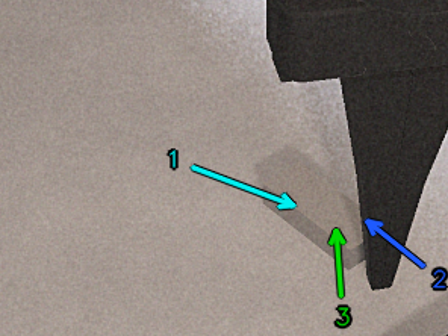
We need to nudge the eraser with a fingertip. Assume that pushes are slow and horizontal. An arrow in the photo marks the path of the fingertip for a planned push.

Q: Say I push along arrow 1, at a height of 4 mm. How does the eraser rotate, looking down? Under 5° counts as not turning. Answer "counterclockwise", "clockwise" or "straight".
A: straight

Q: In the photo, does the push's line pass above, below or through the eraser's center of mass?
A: Through it

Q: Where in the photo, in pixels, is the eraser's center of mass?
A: [323, 214]

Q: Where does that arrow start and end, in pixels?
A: From [193, 167] to [293, 205]
